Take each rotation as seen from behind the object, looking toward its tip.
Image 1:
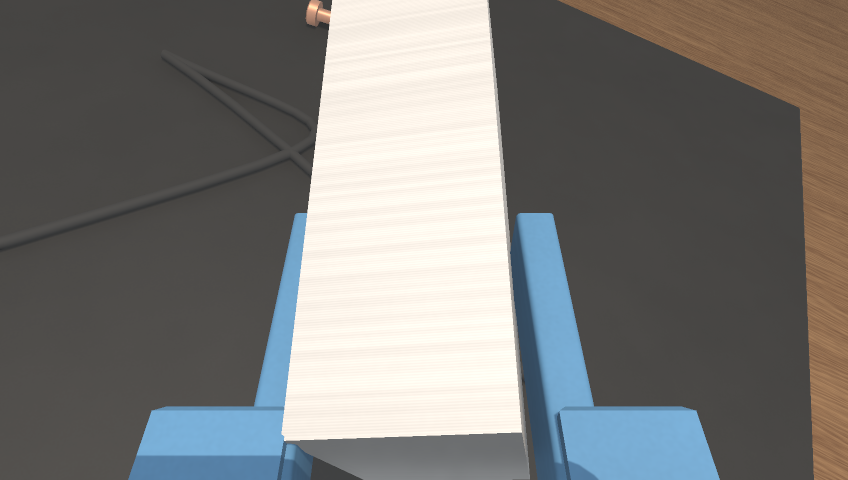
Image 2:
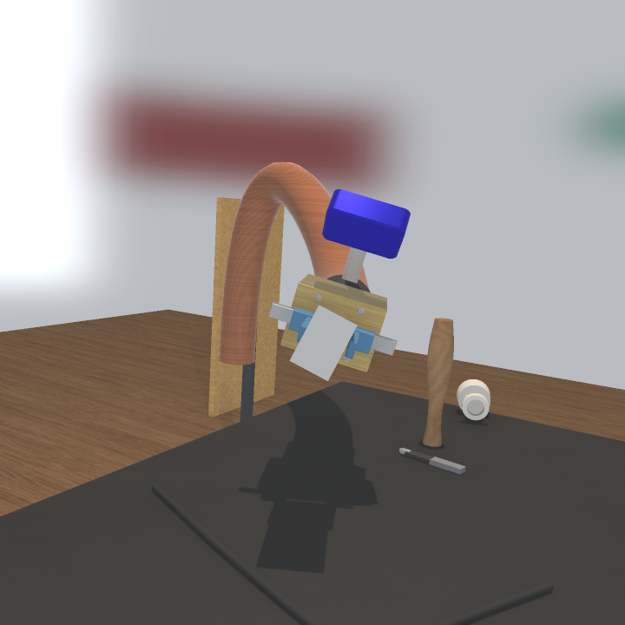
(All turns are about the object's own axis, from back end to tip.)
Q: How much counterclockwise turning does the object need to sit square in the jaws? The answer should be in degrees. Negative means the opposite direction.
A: -10
